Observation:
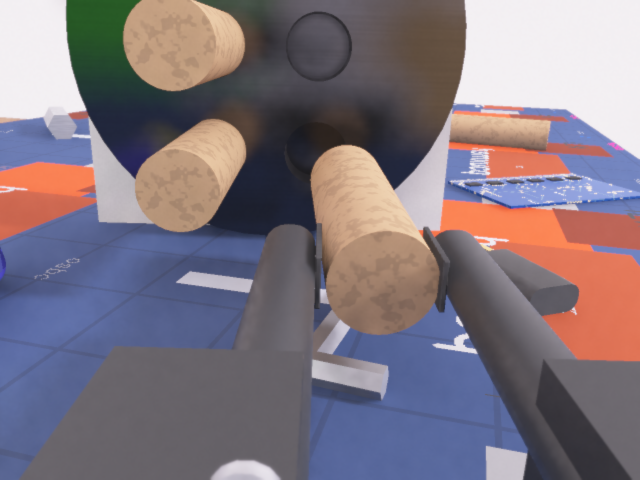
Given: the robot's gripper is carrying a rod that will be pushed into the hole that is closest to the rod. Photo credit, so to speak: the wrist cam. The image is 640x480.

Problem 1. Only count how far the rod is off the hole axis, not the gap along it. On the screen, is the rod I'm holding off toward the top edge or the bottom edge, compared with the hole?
bottom
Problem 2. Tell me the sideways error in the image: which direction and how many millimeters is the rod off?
Right, 9.5 mm
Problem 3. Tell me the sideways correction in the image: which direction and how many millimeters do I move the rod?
Left, 9.5 mm
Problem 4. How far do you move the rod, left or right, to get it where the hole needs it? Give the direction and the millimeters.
9.5 mm left
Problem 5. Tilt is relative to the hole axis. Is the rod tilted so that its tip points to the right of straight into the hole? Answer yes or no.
no
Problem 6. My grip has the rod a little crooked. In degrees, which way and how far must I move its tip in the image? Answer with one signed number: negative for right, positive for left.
-2°
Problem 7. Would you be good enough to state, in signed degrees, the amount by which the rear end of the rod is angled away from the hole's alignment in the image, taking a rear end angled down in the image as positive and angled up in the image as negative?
+3°
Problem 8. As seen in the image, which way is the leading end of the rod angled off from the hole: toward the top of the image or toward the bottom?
top
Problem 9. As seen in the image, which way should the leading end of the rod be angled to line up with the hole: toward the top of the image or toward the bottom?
bottom
